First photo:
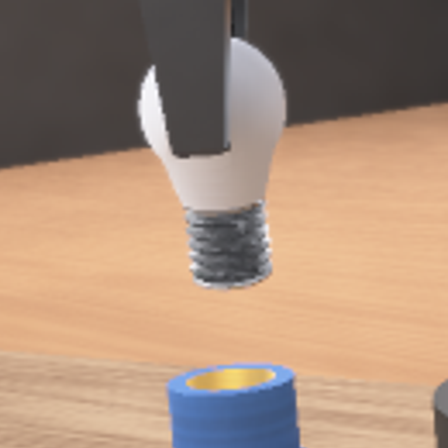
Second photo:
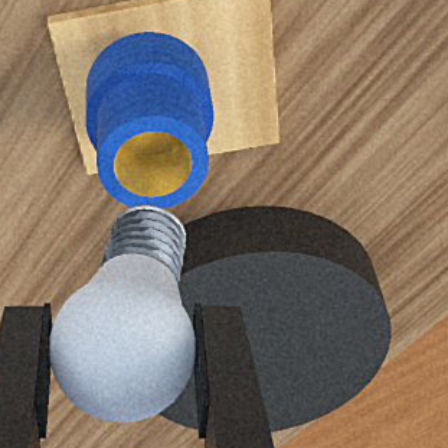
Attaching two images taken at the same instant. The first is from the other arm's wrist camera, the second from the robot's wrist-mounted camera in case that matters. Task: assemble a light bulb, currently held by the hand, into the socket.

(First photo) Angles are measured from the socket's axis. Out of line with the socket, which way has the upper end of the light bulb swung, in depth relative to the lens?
Toward the lens
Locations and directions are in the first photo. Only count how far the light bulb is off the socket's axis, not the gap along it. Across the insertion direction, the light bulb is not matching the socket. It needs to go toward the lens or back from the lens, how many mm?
Back from the lens, 1.3 mm.
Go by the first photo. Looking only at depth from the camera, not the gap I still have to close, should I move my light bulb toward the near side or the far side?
Toward the far side.
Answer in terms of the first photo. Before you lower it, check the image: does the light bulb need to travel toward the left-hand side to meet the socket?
Yes
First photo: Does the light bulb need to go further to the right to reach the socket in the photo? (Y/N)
N
